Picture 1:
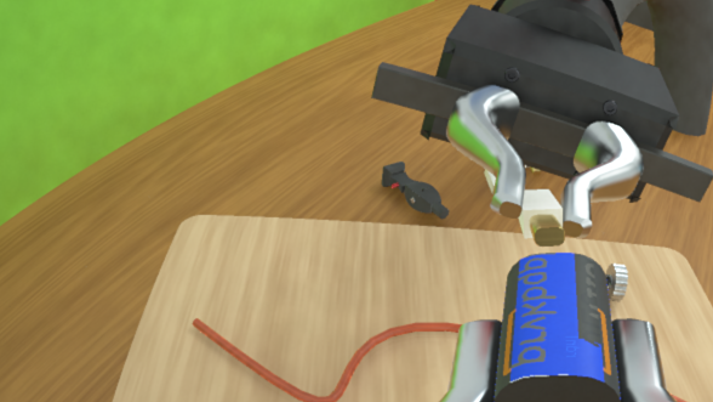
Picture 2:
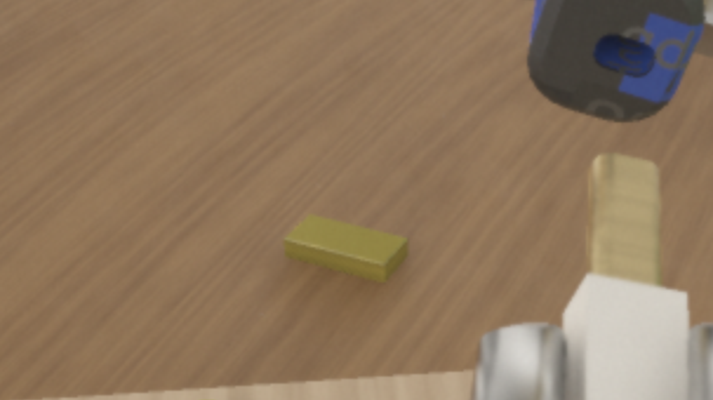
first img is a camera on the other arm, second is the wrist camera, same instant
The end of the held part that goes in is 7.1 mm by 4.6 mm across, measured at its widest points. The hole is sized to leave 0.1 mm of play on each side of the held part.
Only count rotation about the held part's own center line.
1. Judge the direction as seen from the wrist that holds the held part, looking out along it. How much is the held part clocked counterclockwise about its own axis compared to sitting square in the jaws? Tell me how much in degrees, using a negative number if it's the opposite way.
-20

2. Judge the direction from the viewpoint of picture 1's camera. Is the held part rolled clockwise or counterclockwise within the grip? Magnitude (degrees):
Counterclockwise, 20 degrees

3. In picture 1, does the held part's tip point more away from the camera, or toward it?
Toward
